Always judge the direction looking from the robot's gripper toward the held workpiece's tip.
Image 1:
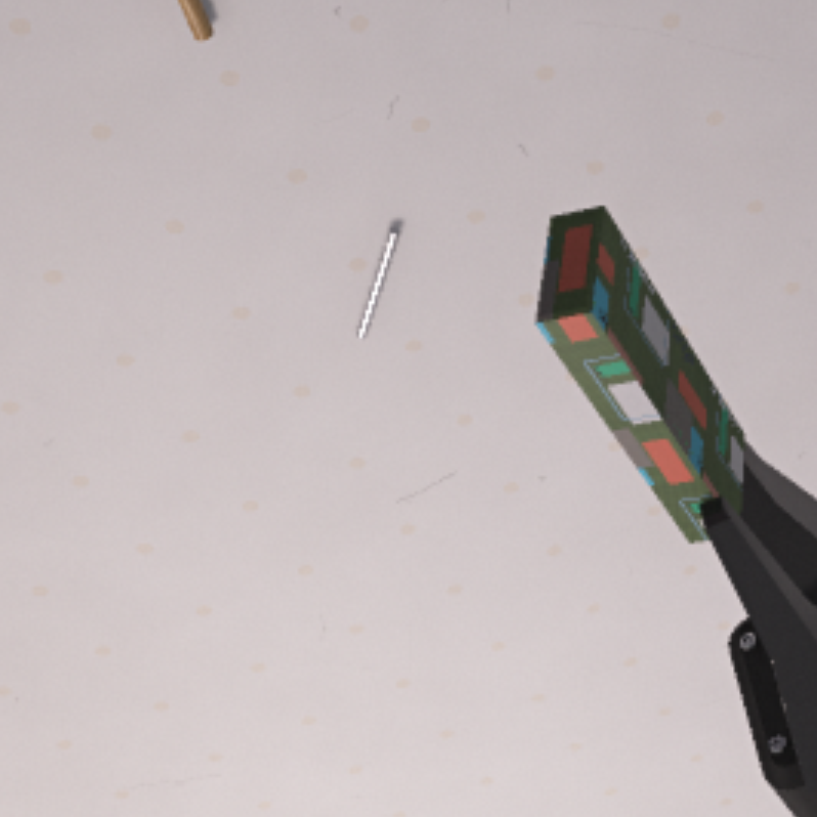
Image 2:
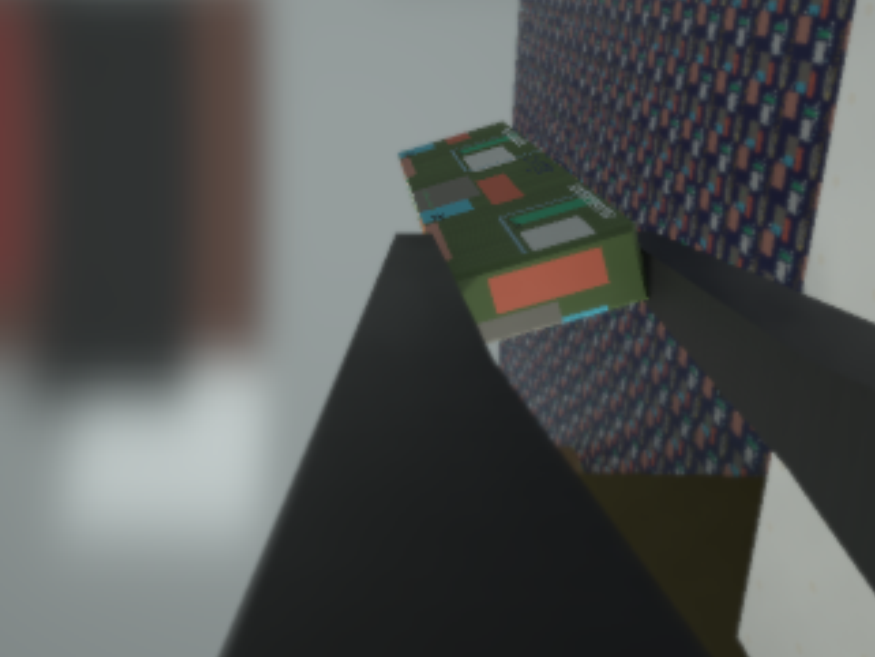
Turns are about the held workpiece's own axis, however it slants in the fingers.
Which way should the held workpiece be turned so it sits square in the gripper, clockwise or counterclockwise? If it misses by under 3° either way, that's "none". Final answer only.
clockwise

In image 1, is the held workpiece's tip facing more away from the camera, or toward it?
toward

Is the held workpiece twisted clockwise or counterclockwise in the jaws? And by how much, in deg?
counterclockwise, 16.7°
